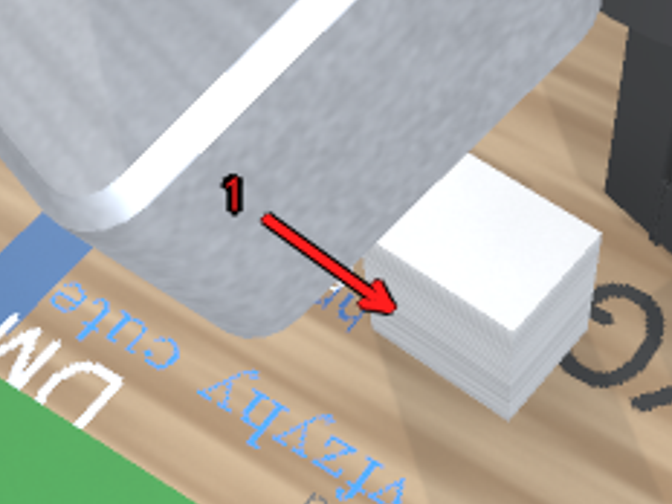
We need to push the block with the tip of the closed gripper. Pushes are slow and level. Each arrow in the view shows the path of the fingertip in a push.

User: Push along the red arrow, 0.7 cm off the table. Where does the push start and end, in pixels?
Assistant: From [267, 219] to [389, 307]

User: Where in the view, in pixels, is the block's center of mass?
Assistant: [480, 283]

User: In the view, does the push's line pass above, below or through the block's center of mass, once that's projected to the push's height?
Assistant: Below it

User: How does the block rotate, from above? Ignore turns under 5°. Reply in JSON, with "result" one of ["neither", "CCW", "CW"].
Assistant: {"result": "CCW"}
